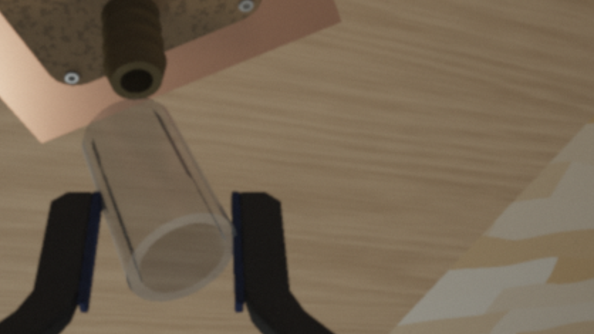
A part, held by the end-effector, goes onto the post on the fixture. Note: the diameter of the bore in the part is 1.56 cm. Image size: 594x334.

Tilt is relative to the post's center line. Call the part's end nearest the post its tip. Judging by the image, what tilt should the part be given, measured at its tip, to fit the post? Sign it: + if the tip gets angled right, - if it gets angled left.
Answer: 13°
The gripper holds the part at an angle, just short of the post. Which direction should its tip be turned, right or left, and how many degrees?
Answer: Right, 13 degrees
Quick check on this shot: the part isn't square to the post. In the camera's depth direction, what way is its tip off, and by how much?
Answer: Away from the camera, 7°
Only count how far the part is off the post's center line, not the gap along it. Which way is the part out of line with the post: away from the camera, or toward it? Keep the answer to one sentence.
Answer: It is out of line away from the camera.
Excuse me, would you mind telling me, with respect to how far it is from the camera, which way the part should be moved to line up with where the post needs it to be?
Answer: Nearer the camera
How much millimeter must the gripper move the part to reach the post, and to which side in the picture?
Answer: 2.8 mm to the right
